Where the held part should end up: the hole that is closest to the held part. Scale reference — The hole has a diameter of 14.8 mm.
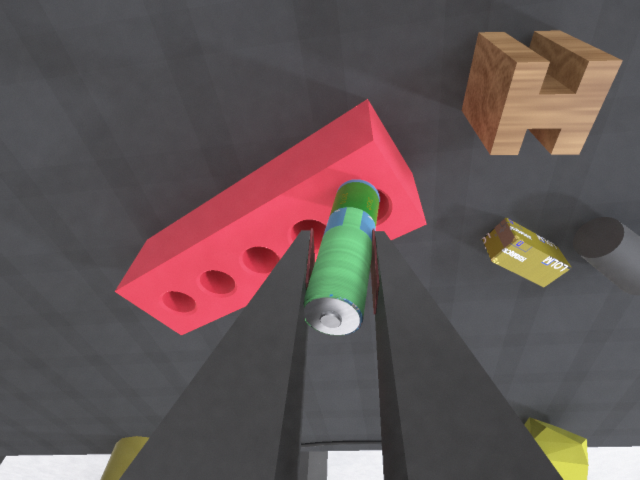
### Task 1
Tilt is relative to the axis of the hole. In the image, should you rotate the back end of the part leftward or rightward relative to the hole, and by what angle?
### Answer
Rightward, 8°
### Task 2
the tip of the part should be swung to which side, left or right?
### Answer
left
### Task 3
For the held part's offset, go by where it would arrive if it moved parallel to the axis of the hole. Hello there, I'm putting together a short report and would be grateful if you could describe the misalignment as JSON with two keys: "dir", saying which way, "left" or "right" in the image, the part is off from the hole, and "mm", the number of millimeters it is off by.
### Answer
{"dir": "left", "mm": 3.0}
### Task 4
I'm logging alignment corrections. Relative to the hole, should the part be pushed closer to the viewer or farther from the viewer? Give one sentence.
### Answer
It should be pushed farther from the viewer.
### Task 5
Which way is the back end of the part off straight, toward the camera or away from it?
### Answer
Toward the camera, by 2°.
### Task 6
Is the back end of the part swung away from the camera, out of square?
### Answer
No
